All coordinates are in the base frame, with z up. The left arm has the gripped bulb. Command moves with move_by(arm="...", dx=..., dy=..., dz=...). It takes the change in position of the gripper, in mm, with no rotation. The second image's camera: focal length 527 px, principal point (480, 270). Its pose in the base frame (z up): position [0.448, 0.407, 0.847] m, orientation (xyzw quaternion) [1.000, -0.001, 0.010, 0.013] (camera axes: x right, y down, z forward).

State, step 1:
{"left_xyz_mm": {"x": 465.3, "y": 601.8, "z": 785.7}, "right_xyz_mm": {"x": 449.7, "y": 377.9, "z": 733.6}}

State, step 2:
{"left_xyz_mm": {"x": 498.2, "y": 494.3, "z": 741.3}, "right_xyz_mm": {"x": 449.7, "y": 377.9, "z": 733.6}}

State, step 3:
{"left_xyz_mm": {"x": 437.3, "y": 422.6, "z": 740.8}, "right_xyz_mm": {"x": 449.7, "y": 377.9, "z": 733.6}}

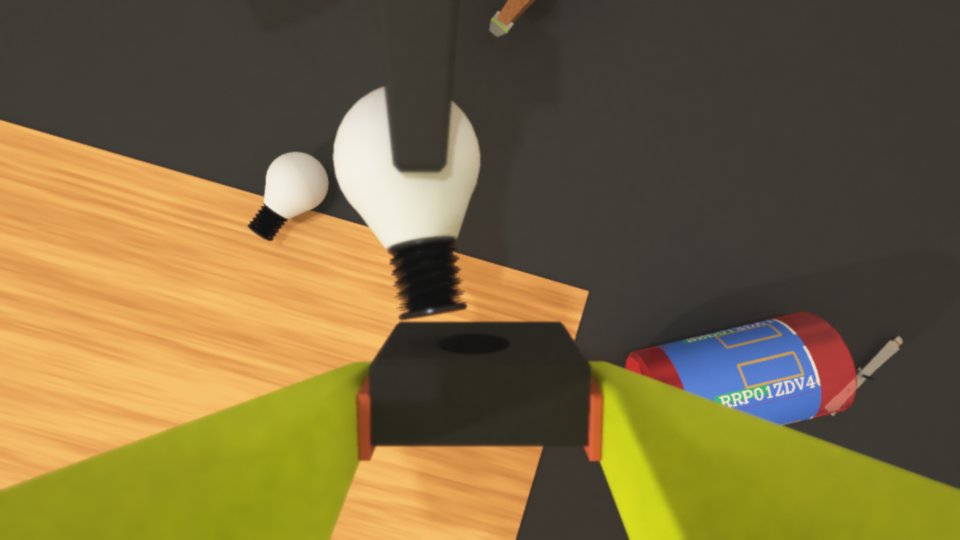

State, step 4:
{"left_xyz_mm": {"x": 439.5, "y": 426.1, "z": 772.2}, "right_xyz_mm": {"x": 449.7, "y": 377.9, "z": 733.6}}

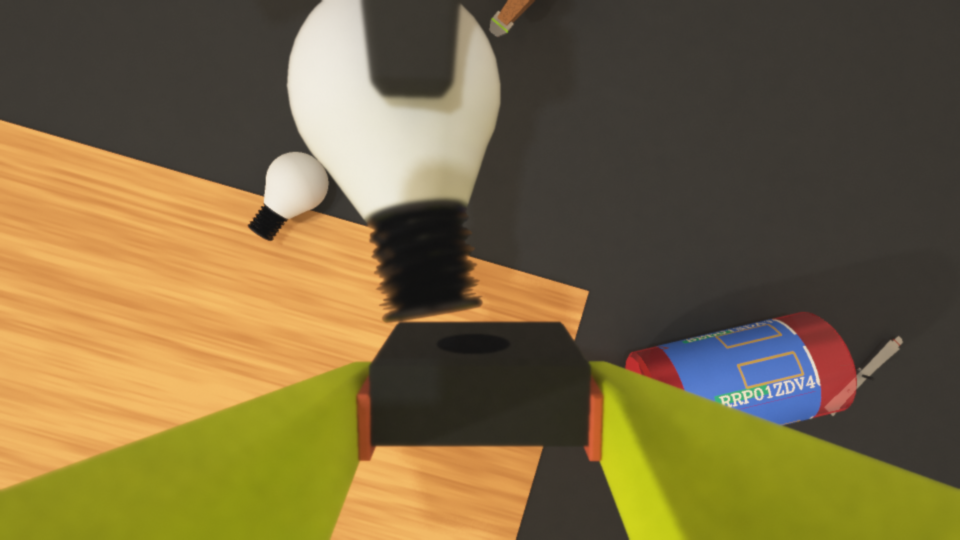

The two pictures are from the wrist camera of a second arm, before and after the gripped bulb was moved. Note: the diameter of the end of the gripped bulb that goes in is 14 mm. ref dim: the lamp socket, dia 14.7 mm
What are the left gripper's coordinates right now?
{"x": 439.5, "y": 426.1, "z": 772.2}
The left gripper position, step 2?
{"x": 498.2, "y": 494.3, "z": 741.3}
